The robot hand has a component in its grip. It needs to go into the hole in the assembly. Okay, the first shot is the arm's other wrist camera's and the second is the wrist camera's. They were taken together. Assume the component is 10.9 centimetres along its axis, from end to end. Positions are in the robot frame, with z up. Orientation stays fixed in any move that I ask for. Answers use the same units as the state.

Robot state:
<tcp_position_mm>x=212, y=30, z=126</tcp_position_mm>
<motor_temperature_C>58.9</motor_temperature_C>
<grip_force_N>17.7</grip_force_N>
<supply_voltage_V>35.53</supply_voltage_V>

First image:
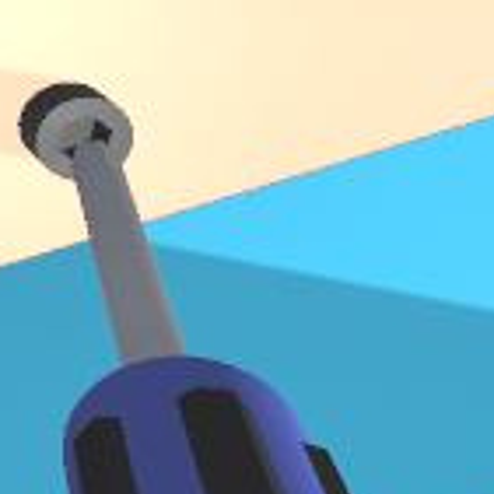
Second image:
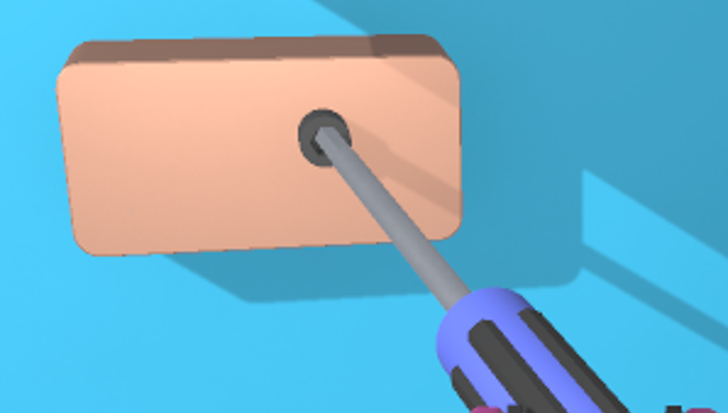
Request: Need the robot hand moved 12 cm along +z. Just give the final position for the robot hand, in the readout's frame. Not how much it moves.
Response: x=212, y=30, z=246
